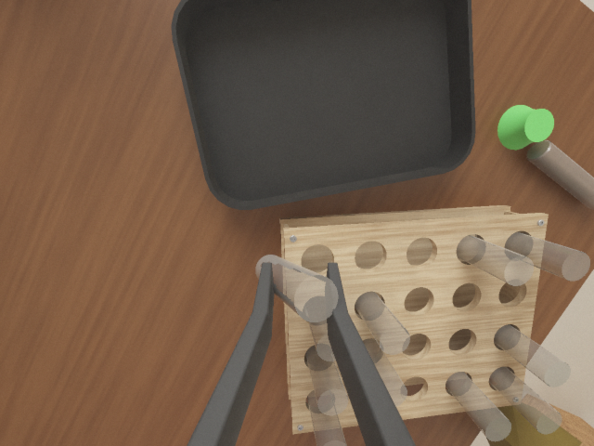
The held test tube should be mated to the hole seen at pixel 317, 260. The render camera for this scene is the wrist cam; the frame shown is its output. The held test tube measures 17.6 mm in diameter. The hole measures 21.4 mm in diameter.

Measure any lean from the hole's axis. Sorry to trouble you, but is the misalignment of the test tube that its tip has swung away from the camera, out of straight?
Yes
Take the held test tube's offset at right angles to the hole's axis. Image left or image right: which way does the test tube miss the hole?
Image left
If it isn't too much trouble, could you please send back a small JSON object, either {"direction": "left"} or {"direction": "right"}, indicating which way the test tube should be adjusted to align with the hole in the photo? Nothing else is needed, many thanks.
{"direction": "right"}
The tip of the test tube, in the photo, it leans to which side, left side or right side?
left
